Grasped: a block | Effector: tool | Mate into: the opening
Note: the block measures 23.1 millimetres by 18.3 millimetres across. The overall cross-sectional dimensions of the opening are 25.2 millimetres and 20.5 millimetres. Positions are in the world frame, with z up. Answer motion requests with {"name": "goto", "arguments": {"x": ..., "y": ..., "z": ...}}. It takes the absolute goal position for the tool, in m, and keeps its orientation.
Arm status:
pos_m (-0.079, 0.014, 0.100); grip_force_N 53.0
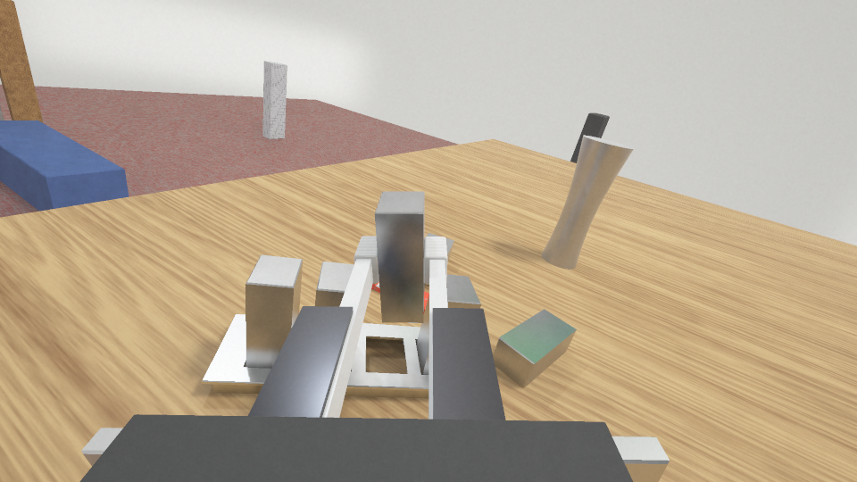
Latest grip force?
53.0 N
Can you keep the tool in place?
{"name": "goto", "arguments": {"x": -0.079, "y": 0.014, "z": 0.100}}
